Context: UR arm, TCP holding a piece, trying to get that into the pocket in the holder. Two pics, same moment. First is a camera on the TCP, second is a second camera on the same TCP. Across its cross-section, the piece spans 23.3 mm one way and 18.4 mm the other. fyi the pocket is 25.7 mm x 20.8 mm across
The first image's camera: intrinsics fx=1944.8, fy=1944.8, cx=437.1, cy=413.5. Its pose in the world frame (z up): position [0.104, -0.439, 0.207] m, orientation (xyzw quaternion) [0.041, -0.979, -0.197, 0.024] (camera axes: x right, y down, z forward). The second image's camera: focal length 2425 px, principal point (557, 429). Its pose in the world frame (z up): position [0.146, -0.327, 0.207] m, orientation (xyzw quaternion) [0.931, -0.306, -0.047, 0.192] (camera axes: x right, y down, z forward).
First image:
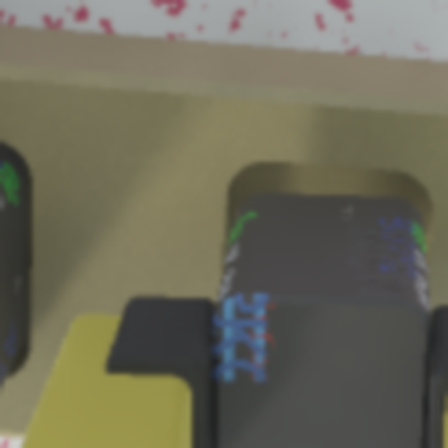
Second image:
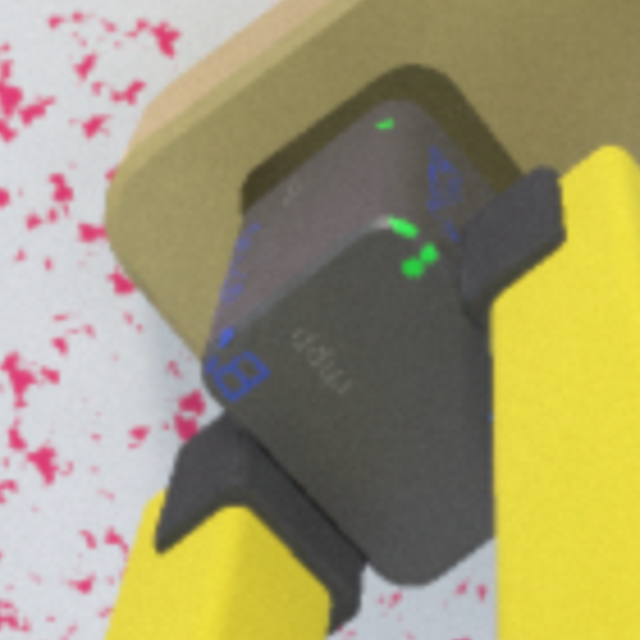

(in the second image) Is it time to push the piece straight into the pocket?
No. Twist the piece 3° clockwise, as seen from its back end. Then slide it straight in.
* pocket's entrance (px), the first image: (323, 288)
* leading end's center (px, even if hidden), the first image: (327, 306)
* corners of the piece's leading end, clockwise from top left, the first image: (241, 195), (418, 201), (410, 411), (240, 406)
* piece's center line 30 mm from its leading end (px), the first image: (320, 424)
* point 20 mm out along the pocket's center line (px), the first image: (318, 358)
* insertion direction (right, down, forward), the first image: [-0.03, -0.39, 0.92]
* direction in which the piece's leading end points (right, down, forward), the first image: [-0.03, -0.39, 0.92]
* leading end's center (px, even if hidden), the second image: (409, 264)
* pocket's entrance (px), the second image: (417, 243)
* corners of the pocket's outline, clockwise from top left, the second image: (217, 194), (424, 42), (613, 291), (411, 430)
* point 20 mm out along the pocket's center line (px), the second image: (411, 329)
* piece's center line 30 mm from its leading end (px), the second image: (398, 407)
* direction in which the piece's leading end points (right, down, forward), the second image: [-0.03, -0.39, 0.92]
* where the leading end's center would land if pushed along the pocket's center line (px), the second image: (411, 245)
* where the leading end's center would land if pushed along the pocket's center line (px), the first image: (328, 290)
